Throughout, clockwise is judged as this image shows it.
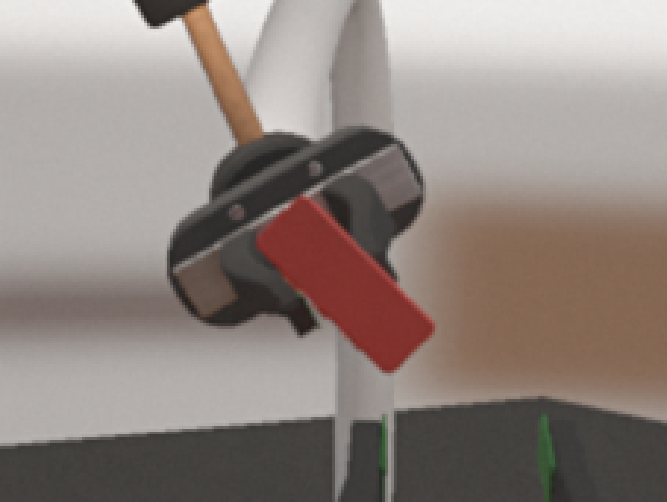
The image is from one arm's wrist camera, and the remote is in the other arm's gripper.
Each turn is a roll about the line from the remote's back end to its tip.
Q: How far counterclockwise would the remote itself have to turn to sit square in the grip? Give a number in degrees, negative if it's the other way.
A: -15
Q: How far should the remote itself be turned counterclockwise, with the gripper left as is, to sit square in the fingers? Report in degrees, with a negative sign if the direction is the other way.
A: -15
